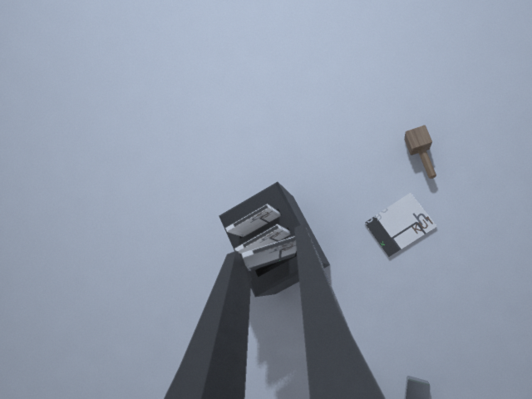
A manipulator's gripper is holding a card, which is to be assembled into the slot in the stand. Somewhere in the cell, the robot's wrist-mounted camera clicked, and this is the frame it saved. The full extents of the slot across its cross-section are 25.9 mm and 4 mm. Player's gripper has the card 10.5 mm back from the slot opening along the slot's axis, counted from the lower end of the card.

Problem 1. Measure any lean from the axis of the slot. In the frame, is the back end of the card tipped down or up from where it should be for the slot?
up

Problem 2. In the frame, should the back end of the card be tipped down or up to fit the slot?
down

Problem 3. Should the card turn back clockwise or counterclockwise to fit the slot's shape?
counterclockwise

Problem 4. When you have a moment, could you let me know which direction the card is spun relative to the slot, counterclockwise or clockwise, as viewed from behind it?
Clockwise

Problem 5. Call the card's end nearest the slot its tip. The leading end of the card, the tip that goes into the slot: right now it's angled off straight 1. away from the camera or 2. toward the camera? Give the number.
1

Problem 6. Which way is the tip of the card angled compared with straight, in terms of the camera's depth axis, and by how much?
Away from the camera, 14.7°
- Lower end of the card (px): (270, 261)
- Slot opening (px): (277, 262)
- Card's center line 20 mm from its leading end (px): (270, 252)
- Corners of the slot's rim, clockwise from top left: (254, 270), (297, 246), (301, 253), (258, 277)
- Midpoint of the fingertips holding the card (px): (272, 251)
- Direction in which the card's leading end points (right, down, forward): [0.00, 0.37, 0.93]
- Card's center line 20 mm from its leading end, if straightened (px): (257, 259)
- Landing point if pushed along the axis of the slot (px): (276, 262)
